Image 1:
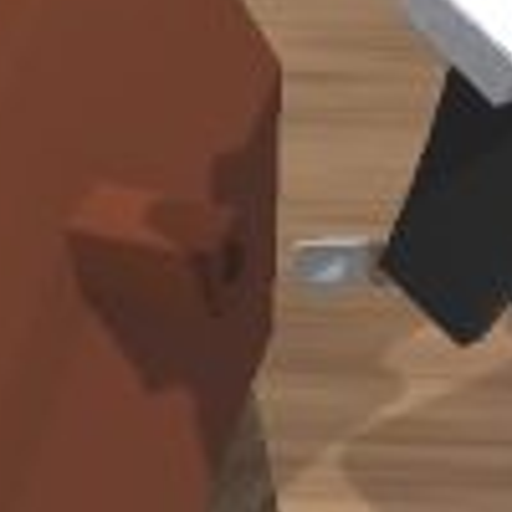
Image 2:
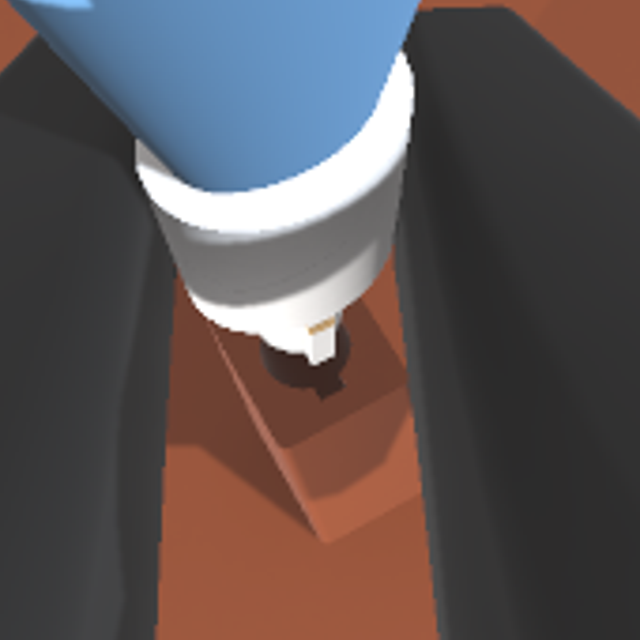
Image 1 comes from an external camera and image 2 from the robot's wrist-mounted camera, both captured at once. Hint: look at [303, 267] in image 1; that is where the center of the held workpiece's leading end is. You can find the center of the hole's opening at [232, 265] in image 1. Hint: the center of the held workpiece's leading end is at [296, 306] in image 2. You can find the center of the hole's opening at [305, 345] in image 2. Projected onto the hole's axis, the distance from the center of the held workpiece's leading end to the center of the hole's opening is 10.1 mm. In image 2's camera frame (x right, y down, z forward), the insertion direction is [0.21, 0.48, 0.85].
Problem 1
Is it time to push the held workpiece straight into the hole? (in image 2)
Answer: Not yet. Swing the held workpiece's rear end 2° left and 15° away from the camera, pivoting on its tip. Turn it 3° counterclockwise, as seen from its rear end. Shift the held workpiece 2.0 mm away from the camera. Then slide it straight in.
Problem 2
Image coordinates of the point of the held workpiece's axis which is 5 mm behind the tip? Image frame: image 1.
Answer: [337, 266]
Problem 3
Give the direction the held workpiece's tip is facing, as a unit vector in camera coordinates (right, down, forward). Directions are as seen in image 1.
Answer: [-0.87, 0.09, 0.49]
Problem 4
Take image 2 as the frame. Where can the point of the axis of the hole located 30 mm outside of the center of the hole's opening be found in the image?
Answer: [221, 115]
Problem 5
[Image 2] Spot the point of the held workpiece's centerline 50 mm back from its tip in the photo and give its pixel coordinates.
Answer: [263, 33]
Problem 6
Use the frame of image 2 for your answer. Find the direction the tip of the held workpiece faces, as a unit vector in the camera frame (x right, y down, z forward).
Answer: [0.10, 0.26, 0.96]
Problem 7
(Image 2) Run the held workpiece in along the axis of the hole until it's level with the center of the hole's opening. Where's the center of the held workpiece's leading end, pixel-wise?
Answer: [319, 371]
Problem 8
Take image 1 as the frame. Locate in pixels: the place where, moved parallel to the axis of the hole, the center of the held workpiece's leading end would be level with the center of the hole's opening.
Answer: [229, 253]
